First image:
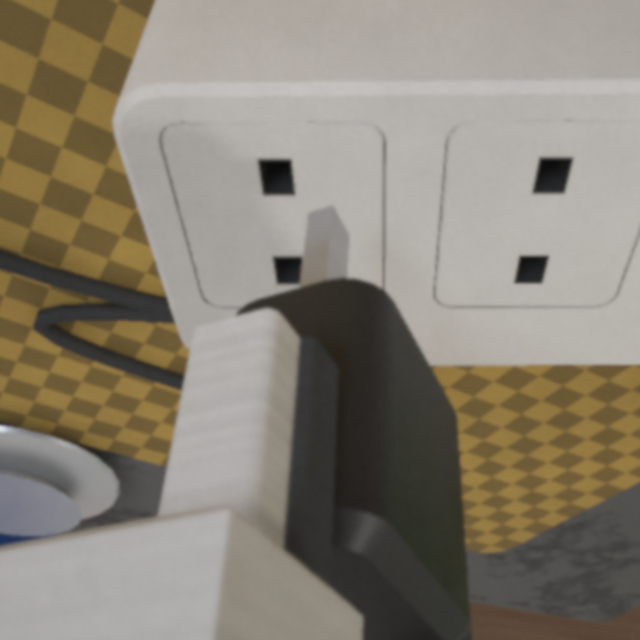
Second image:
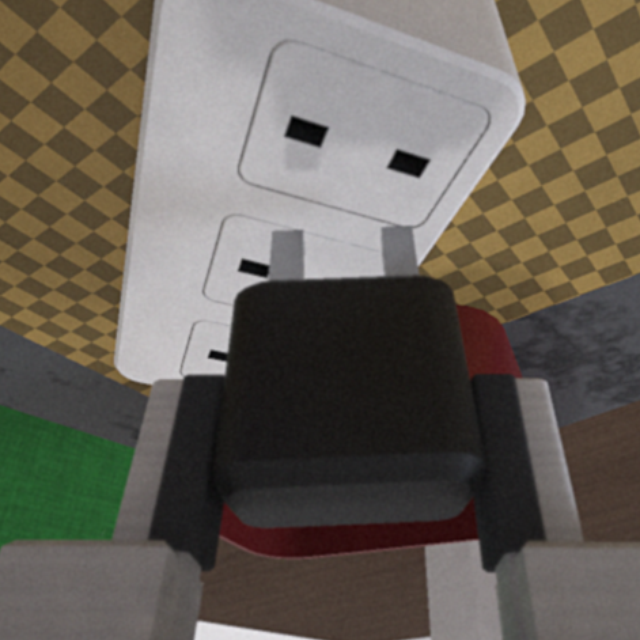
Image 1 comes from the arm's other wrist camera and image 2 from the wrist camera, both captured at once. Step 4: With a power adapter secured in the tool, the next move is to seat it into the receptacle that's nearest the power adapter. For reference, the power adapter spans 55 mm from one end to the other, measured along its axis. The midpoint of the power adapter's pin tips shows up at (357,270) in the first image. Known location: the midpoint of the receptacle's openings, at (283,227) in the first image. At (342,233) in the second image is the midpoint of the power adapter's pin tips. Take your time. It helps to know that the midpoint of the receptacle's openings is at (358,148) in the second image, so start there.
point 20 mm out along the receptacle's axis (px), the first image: (273,317)
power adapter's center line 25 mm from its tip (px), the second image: (345,334)
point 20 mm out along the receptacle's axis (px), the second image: (358,218)
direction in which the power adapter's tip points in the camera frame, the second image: [-0.04, -0.76, 0.64]
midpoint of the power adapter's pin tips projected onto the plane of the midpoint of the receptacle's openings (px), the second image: (343,195)
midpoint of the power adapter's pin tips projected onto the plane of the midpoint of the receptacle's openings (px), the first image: (358,220)

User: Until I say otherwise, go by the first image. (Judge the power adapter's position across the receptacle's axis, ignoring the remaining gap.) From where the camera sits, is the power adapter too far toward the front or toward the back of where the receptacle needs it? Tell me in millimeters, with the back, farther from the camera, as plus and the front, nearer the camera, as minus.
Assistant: -2.8 mm

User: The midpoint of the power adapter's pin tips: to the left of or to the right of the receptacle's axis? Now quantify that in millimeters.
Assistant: 12.7 mm right

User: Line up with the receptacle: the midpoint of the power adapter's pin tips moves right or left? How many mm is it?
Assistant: 12.7 mm left

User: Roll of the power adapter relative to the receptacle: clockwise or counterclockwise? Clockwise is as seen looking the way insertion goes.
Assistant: counterclockwise

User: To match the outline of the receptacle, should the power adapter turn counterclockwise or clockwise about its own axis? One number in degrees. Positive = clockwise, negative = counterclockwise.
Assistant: +22

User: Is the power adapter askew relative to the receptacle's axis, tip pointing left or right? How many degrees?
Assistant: 1° right

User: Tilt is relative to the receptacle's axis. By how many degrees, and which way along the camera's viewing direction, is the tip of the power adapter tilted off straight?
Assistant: 2° away from the camera

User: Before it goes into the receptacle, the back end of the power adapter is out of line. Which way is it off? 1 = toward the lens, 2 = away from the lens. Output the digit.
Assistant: 1

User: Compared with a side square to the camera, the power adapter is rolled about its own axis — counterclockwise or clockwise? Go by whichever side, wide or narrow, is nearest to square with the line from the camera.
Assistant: counterclockwise
